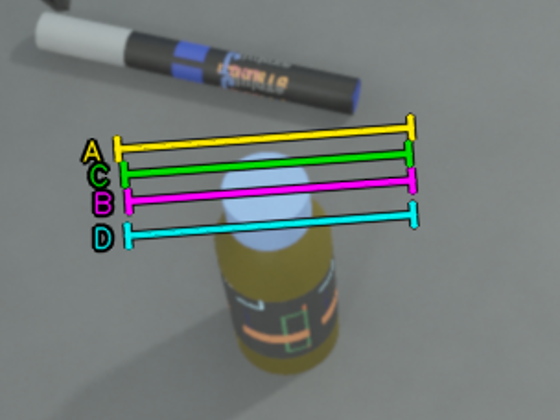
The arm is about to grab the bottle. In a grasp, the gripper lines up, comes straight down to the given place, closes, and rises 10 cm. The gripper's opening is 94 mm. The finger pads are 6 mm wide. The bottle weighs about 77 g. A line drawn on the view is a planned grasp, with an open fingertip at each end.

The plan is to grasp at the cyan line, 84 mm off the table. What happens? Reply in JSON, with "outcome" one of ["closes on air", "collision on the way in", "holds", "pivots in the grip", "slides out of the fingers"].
{"outcome": "holds"}
